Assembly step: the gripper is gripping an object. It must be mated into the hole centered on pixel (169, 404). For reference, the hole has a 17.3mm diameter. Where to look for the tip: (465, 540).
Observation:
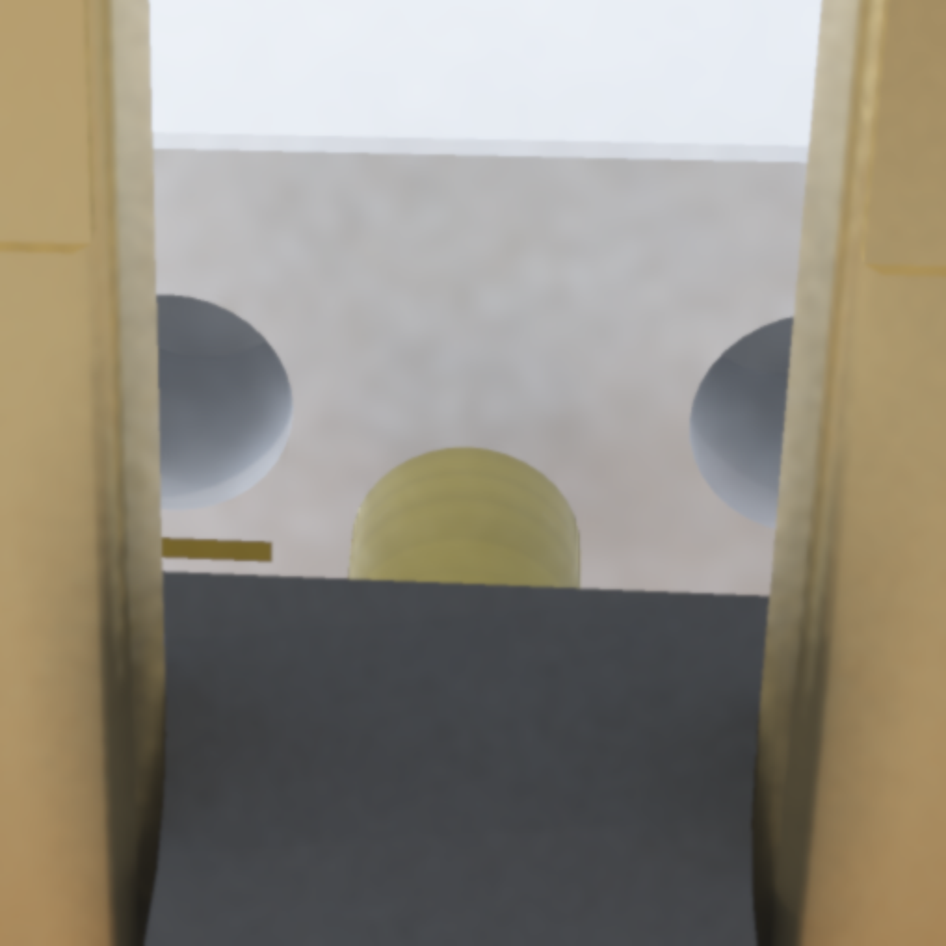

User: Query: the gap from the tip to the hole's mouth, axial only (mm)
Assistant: 10 mm
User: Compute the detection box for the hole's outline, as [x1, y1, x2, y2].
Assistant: [48, 295, 291, 509]
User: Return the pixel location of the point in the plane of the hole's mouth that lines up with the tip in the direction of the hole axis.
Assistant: (468, 466)
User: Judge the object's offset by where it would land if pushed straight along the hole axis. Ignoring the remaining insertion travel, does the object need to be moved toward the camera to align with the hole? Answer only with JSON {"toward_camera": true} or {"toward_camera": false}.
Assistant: {"toward_camera": true}
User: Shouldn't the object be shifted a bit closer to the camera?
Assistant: Yes
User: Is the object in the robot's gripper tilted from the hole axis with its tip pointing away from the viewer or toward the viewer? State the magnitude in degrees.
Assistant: 0.0°
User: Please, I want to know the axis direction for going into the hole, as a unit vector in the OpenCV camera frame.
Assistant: [0.14, -0.49, 0.86]
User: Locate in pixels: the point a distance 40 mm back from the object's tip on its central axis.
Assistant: (451, 911)
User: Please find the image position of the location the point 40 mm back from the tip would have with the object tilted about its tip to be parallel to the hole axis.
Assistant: (451, 911)
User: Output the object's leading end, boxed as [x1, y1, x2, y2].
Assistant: [358, 447, 573, 629]
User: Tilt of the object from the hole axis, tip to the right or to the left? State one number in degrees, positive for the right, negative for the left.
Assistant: 0.0
